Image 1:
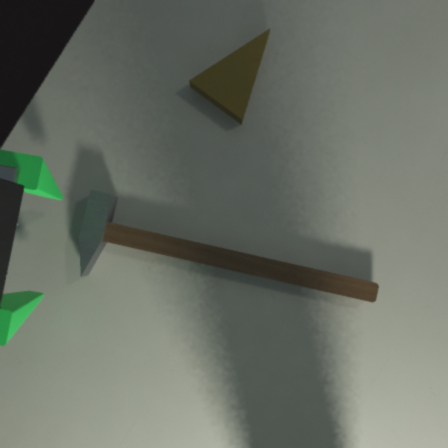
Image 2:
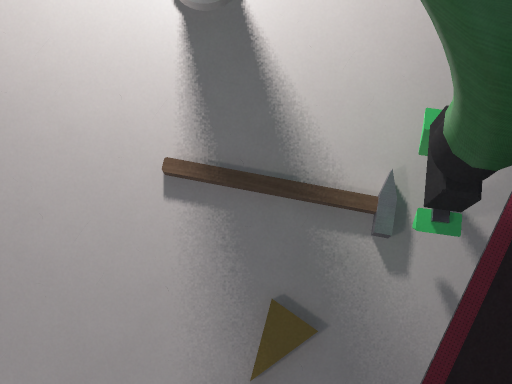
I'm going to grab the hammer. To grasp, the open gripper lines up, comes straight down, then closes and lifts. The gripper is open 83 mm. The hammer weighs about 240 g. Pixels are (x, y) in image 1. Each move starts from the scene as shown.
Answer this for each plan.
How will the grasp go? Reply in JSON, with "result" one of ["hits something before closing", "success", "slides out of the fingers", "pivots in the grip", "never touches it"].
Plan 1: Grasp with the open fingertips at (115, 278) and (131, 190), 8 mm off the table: {"result": "success"}
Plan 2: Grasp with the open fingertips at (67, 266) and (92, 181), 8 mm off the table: {"result": "slides out of the fingers"}
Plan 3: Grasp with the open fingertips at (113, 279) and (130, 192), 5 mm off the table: {"result": "success"}
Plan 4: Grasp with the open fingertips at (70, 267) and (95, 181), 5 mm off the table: {"result": "slides out of the fingers"}
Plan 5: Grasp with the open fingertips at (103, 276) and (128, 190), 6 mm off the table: {"result": "success"}
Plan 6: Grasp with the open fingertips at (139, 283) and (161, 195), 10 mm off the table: {"result": "success"}
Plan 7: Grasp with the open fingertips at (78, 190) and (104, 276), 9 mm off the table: {"result": "success"}
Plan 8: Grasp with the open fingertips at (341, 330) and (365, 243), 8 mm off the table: {"result": "pivots in the grip"}
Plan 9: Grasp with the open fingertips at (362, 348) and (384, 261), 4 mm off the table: {"result": "pivots in the grip"}
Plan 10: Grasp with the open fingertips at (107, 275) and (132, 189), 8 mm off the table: {"result": "success"}
